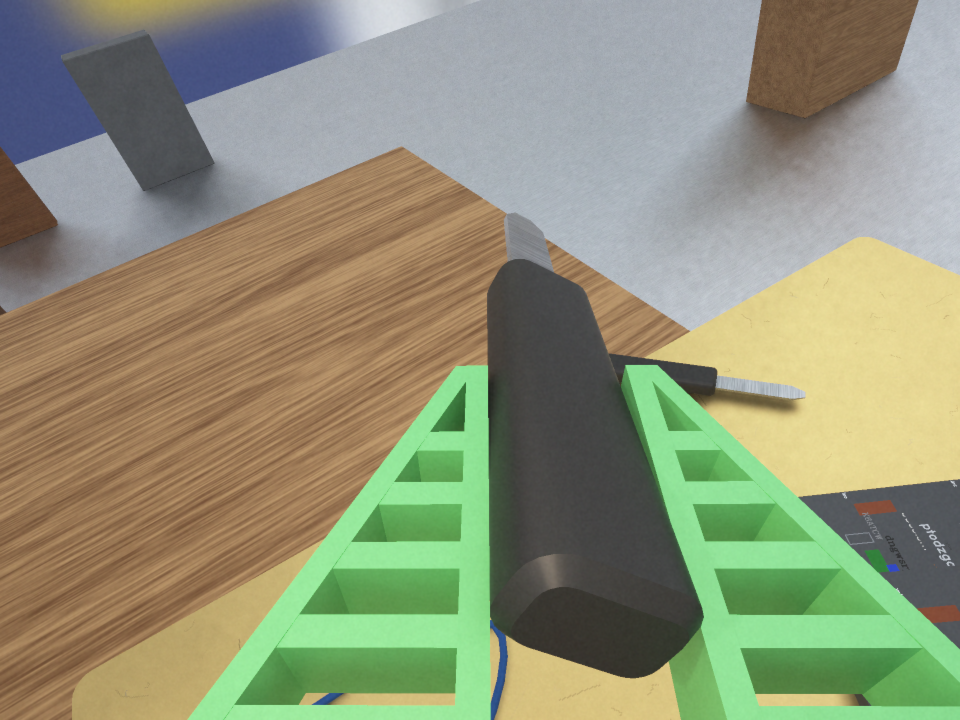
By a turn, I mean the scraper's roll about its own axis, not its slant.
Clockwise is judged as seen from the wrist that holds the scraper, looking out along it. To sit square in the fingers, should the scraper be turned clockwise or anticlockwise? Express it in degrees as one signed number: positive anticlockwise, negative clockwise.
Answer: 27

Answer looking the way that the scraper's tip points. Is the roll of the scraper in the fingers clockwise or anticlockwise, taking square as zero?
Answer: Clockwise
